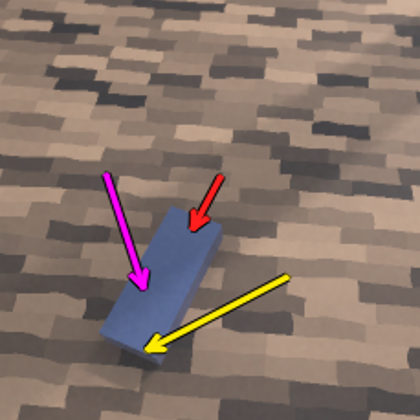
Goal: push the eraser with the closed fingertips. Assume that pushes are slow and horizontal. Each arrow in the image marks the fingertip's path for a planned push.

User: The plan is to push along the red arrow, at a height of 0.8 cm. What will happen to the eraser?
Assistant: It slides along with almost no turn.
